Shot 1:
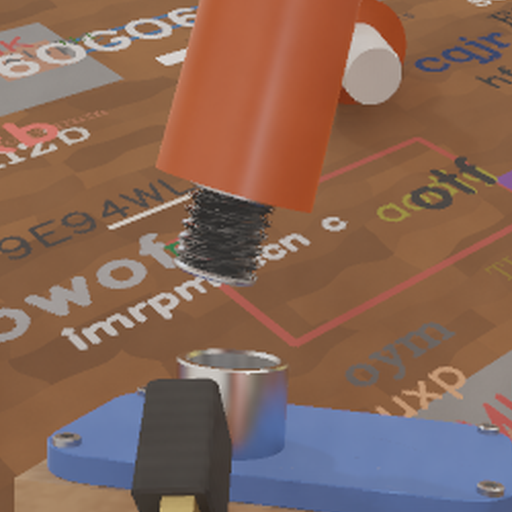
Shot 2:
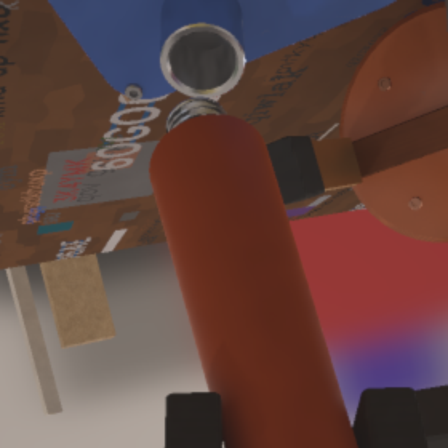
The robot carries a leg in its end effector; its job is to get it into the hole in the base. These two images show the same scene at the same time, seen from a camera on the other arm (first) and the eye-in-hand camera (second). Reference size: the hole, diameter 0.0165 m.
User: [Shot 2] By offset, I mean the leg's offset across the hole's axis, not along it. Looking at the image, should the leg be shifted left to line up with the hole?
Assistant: No

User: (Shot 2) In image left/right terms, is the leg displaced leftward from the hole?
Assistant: Yes

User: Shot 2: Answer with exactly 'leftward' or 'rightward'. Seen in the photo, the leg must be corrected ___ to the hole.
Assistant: rightward

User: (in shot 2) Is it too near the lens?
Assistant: No

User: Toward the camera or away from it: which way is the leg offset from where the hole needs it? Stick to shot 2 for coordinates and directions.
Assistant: Away

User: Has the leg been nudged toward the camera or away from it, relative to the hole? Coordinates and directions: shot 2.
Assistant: Away from it

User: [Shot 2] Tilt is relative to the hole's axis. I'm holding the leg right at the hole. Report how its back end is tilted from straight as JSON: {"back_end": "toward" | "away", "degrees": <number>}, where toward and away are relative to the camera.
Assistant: {"back_end": "toward", "degrees": 6}

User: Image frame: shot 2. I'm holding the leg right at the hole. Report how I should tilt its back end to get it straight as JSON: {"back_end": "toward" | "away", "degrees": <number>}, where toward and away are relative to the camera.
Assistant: {"back_end": "away", "degrees": 6}

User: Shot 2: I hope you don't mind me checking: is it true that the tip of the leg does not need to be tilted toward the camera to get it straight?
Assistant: No

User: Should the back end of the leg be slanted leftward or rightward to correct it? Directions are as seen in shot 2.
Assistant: It should be slanted leftward.
